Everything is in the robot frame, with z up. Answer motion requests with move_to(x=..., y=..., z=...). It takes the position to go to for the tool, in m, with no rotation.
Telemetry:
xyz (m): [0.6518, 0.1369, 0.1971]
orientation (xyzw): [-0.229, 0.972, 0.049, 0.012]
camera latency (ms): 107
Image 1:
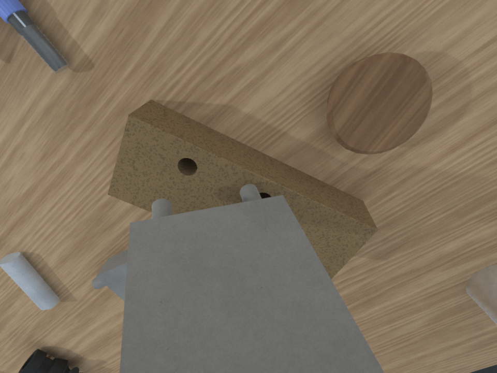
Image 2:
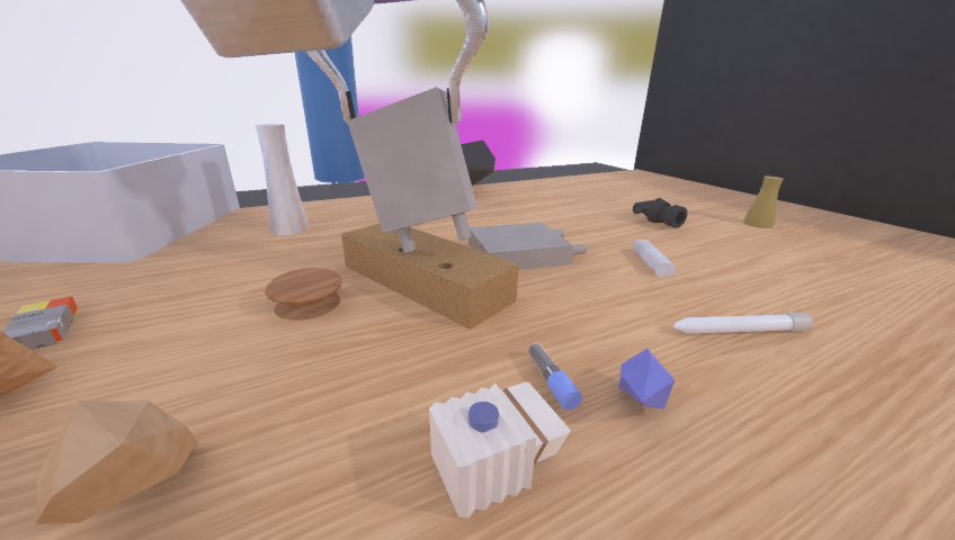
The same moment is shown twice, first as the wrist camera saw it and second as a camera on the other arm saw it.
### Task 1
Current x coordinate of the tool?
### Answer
0.6518
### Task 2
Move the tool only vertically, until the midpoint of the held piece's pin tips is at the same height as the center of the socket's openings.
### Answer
move_to(x=0.6518, y=0.1369, z=0.1886)
